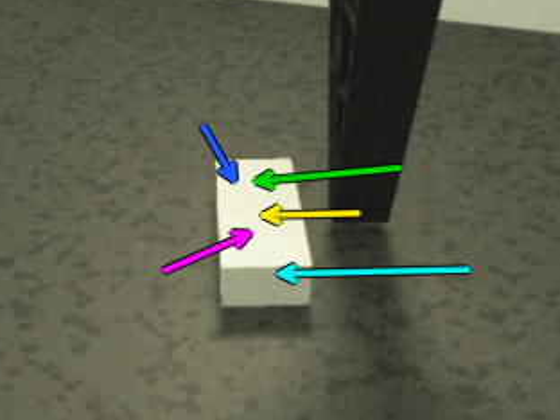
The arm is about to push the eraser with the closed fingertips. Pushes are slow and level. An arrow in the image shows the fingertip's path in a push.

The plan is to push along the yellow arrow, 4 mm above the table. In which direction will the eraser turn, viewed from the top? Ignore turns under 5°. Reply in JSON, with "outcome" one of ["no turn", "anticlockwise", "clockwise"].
{"outcome": "anticlockwise"}
